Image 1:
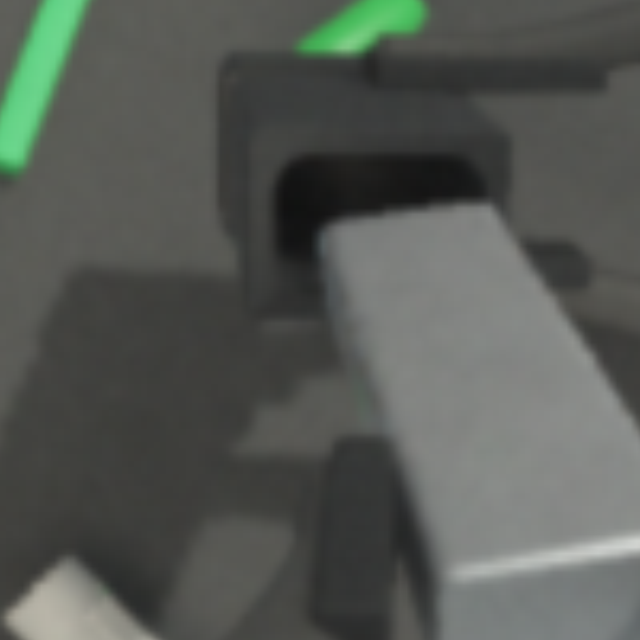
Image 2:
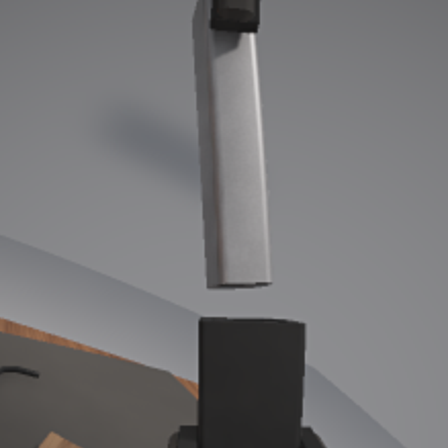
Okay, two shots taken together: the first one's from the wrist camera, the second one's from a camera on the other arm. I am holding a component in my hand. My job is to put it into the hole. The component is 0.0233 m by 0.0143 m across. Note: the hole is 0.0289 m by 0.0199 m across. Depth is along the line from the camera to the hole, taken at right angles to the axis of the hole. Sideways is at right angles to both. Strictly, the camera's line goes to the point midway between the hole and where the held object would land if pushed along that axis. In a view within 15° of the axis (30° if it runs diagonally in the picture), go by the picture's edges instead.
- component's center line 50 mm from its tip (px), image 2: (228, 114)
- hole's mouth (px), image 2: (247, 319)
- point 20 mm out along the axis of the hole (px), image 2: (248, 248)
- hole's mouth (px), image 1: (379, 224)
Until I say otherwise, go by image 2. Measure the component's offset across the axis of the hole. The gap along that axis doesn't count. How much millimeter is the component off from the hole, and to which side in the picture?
2.7 mm to the left
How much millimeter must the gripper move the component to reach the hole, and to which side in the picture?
2.7 mm to the right
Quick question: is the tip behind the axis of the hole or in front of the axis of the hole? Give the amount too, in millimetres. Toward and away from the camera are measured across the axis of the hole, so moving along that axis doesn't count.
in front, 3.4 mm
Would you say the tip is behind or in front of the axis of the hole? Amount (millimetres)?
in front, 3.4 mm
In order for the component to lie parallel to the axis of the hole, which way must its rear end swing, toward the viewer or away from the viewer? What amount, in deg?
0°
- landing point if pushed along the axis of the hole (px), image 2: (237, 319)
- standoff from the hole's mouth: 8.8 mm
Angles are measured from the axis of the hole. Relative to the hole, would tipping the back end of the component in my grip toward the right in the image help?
Yes
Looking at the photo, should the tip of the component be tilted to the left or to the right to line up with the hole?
To the left.
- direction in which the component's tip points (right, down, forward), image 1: [-0.13, -0.47, 0.87]
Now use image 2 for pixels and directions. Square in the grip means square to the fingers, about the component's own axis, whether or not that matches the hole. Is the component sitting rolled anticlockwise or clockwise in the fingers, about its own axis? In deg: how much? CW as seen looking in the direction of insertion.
anticlockwise, 5°
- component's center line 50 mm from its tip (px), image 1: (485, 424)
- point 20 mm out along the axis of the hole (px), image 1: (400, 264)
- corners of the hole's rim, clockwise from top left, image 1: (273, 152), (488, 154), (479, 294), (271, 295)
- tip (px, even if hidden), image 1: (411, 262)
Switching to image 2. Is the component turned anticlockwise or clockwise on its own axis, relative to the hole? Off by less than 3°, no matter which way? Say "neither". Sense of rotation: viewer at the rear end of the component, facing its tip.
anticlockwise
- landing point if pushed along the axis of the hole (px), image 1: (401, 245)
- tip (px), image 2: (238, 287)
